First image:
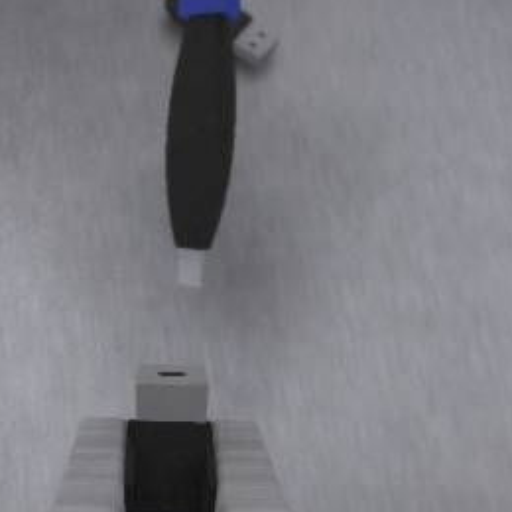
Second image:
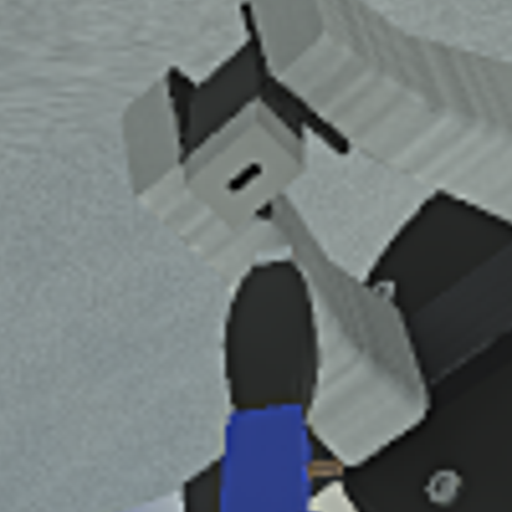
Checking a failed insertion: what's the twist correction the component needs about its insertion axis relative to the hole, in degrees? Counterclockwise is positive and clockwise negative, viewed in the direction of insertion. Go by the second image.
32°

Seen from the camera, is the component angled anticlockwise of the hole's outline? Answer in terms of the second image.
No

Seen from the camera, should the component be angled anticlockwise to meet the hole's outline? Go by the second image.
Yes

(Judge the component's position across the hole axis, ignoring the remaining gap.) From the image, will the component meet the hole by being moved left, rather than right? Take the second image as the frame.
Yes

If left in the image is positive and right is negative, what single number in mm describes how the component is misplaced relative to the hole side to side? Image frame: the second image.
-3.2 mm

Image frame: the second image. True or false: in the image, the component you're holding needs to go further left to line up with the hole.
True

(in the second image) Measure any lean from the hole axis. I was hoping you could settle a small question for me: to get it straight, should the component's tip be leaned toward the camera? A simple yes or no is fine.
Yes
